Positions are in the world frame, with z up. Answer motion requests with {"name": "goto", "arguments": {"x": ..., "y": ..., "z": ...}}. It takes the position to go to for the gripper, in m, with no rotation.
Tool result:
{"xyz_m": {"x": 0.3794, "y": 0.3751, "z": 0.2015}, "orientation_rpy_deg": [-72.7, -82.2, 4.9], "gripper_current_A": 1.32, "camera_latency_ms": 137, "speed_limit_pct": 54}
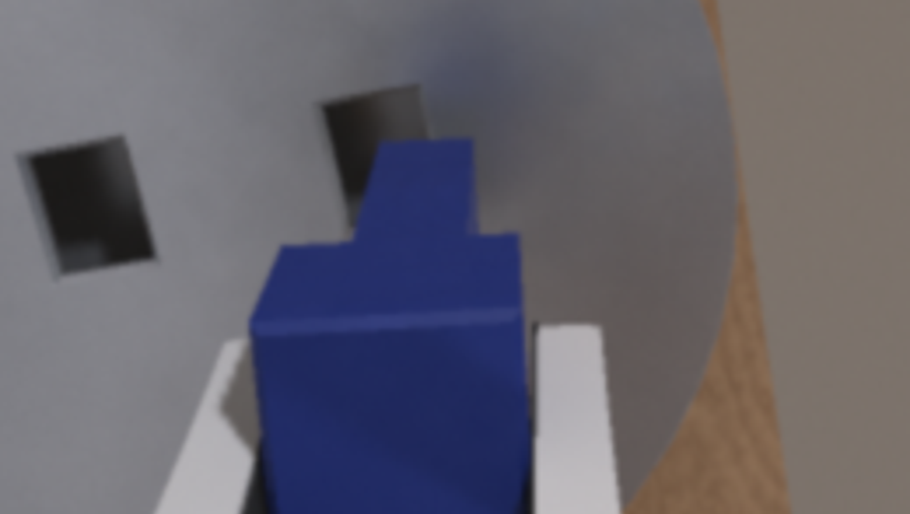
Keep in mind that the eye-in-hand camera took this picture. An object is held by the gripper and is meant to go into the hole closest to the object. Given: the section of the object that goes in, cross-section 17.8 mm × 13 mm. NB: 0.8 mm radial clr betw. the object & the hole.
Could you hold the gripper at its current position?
{"name": "goto", "arguments": {"x": 0.3794, "y": 0.3751, "z": 0.2015}}
